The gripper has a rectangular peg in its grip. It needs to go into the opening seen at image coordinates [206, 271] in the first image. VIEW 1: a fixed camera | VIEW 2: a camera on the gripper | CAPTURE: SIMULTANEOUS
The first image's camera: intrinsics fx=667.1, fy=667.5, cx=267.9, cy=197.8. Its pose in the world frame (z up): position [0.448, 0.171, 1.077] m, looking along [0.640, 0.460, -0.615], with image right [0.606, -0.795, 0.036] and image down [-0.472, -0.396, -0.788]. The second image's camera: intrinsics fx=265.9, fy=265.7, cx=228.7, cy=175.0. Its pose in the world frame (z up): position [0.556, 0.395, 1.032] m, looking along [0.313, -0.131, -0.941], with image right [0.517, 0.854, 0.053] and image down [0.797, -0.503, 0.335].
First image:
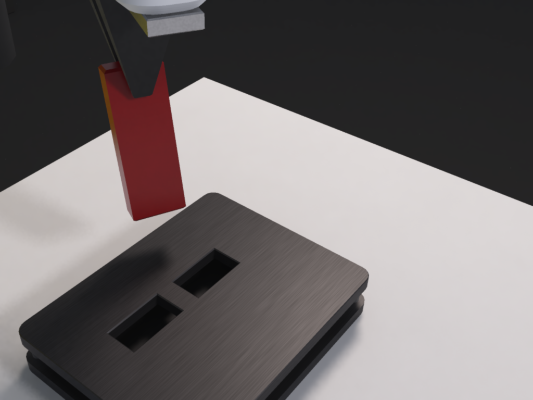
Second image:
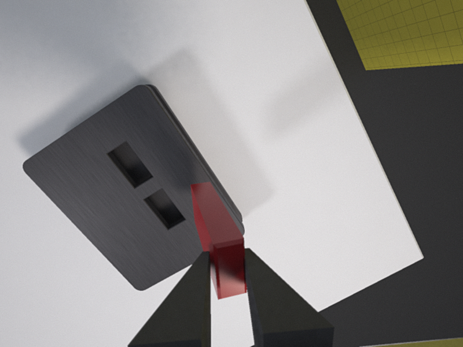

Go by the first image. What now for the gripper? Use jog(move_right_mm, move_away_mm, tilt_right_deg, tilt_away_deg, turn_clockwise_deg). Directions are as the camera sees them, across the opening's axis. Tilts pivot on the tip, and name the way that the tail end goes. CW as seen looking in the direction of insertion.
jog(20.9, -22.9, 5, -11, -28)
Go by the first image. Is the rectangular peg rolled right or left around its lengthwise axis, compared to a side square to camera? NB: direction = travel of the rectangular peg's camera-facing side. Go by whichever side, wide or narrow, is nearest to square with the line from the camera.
right
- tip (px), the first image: [157, 210]
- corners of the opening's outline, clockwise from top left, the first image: [172, 281], [214, 248], [239, 262], [198, 297]
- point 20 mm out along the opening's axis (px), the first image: [205, 239]
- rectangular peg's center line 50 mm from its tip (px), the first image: [138, 108]
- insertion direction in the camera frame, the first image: [-0.04, 0.79, 0.61]
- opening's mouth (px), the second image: [165, 209]
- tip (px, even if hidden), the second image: [201, 201]
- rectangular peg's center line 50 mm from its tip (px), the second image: [219, 243]
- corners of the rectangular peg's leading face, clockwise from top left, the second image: [192, 185], [207, 183], [210, 216], [196, 218]
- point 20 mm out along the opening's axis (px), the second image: [159, 224]
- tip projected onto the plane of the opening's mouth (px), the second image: [203, 189]
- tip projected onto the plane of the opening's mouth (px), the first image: [159, 241]
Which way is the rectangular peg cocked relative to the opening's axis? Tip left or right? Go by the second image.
left
